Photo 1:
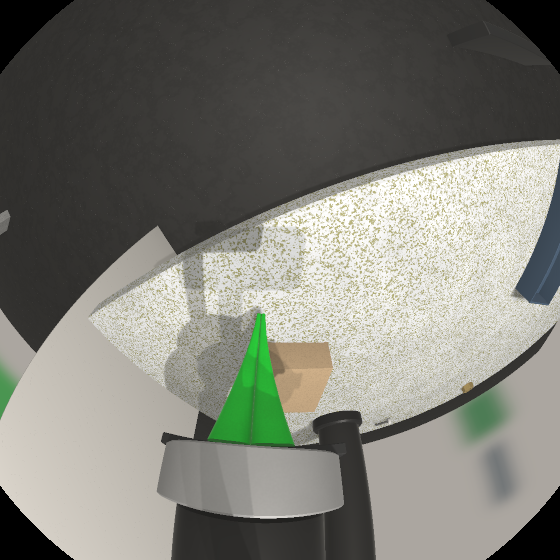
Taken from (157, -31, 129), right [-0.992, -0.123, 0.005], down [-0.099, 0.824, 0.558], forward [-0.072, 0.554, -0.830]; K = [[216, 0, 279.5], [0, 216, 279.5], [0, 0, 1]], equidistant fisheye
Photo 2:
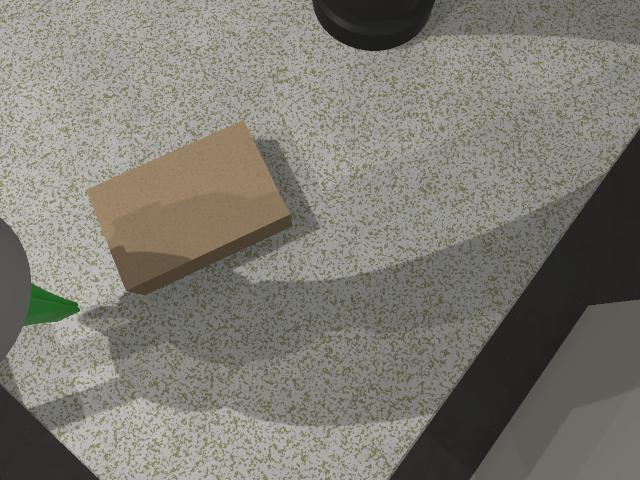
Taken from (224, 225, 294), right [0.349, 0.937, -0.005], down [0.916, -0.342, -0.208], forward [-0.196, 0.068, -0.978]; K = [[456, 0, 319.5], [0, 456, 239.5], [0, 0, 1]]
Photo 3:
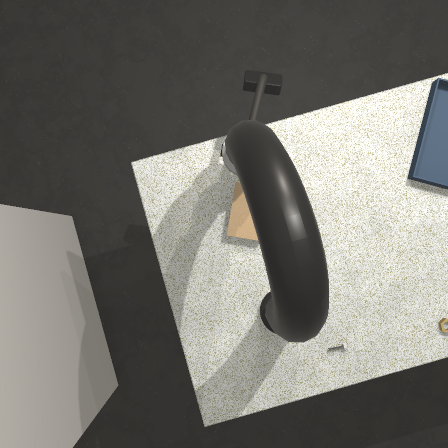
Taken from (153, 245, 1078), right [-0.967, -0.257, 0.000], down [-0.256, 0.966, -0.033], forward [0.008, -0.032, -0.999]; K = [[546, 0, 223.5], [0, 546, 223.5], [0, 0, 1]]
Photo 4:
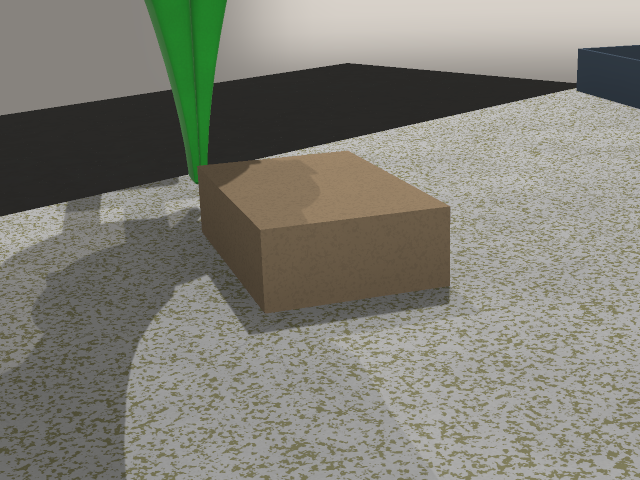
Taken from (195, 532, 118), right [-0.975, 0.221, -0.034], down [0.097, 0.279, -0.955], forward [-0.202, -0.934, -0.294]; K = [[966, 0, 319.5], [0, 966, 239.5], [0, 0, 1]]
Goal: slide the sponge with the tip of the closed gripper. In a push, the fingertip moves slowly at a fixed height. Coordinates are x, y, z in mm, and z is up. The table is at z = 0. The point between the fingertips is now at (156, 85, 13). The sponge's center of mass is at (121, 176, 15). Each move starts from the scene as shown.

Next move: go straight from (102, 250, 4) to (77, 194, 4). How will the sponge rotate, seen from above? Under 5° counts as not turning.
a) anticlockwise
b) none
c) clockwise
a

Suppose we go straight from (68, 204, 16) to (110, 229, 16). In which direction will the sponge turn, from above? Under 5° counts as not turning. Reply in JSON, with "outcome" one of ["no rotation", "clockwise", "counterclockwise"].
{"outcome": "clockwise"}

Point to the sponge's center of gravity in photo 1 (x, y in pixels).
(289, 383)

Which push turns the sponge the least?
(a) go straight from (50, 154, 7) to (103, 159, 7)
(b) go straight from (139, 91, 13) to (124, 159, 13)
(b)

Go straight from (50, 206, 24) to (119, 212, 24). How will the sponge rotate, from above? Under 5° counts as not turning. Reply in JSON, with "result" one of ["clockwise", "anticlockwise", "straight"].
{"result": "clockwise"}

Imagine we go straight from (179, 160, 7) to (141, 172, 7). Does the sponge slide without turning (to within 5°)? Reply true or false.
true
